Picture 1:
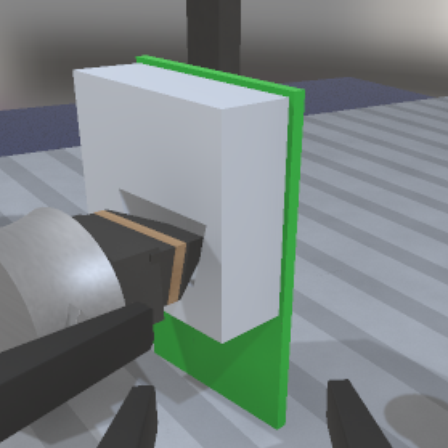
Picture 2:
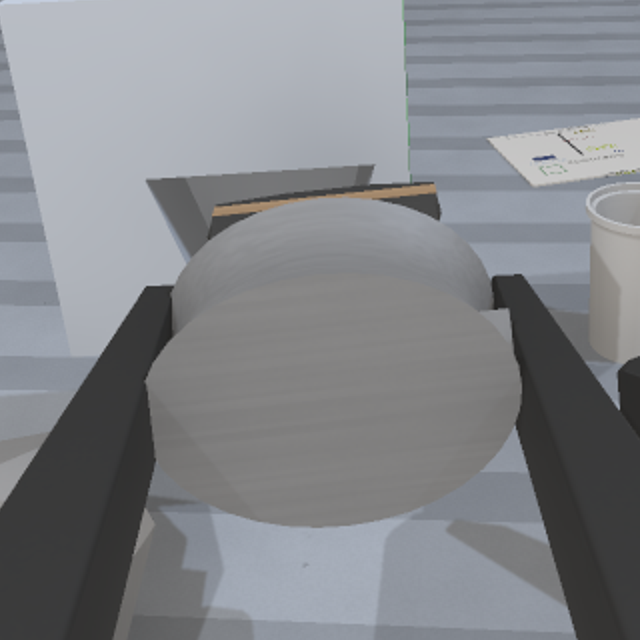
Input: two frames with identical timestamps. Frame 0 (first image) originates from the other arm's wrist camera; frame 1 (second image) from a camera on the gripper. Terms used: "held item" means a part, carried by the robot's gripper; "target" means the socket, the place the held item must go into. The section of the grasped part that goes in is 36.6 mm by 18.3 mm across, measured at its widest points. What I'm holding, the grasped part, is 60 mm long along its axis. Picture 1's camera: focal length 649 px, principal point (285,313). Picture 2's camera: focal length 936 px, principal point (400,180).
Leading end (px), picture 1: (186,242)
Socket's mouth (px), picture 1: (161,239)
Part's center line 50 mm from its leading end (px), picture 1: (27,297)
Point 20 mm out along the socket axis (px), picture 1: (105,258)
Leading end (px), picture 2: (330,207)
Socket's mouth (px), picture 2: (266,226)
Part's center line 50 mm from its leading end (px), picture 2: (332,362)
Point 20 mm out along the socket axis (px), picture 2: (259,279)
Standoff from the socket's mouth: 0 mm
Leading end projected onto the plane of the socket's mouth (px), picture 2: (330,207)
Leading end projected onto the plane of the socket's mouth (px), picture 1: (187,242)
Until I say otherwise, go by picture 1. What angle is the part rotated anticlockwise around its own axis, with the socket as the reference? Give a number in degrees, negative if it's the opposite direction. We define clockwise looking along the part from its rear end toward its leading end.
2
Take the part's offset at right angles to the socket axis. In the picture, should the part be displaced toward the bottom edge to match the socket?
No
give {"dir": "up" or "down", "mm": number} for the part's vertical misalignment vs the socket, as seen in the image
{"dir": "down", "mm": 3}
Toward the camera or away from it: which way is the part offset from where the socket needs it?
Toward
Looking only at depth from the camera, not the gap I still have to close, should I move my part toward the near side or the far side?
Toward the far side.
